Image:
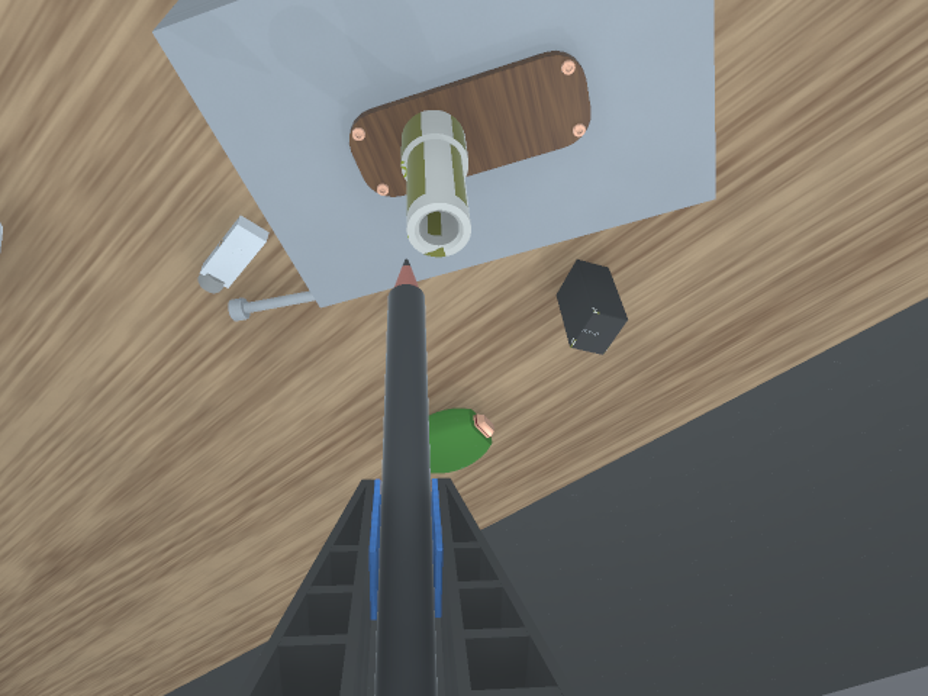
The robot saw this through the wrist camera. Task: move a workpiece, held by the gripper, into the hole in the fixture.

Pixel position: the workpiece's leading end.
[406, 260]

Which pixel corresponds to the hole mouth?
[439, 230]

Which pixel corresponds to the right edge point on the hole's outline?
[459, 230]

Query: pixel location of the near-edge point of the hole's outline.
[439, 213]

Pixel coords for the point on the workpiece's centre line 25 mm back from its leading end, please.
[406, 313]

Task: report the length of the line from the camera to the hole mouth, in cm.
19.4 cm

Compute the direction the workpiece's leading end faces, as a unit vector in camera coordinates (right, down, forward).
[-0.06, -0.70, 0.71]

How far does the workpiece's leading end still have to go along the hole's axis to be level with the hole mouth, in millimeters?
1 mm

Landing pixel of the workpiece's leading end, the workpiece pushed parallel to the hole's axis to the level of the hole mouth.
[406, 257]

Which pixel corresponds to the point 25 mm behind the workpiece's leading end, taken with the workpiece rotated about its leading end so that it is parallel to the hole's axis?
[406, 313]

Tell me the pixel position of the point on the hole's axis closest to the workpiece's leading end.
[439, 233]

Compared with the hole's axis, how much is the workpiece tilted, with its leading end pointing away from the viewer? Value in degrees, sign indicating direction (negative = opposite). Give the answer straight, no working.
0

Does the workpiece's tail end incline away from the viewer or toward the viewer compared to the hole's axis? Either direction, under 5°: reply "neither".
neither

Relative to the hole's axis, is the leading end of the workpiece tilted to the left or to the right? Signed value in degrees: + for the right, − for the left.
0

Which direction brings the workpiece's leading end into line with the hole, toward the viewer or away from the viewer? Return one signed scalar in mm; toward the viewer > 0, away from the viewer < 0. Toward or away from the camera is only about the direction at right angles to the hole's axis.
10

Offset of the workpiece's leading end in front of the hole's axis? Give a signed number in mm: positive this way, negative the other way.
-10

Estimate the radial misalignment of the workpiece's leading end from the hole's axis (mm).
14
